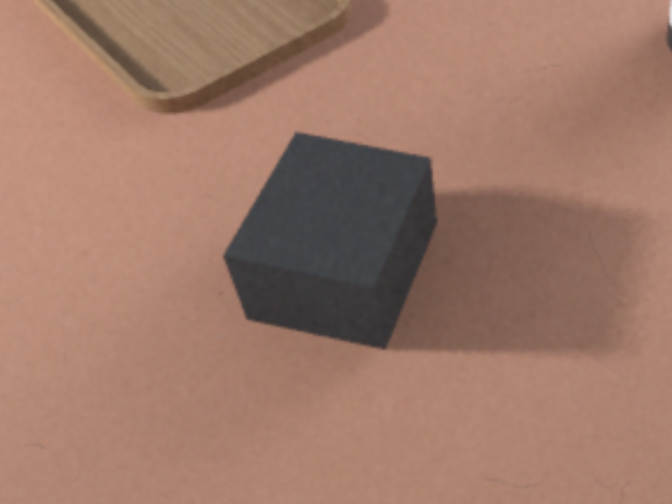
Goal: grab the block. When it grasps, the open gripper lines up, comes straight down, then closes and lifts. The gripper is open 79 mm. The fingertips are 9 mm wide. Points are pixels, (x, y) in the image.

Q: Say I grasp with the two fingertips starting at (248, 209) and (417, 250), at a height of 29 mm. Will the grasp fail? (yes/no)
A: no
